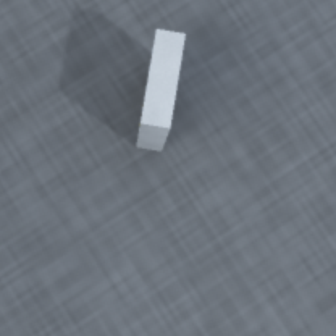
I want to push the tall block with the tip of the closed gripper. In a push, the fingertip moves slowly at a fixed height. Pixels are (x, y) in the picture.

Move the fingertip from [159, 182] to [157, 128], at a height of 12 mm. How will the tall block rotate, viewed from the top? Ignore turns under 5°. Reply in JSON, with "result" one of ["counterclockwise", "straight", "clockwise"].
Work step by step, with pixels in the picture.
In the picture, it goes mostly up.
The center of mass is at [159, 94]. Projected to the push's height, it's at [156, 103].
The push's line passes through the center of mass.
Pushing up, through the center of mass, slides it with almost no turn.
Answer: {"result": "straight"}
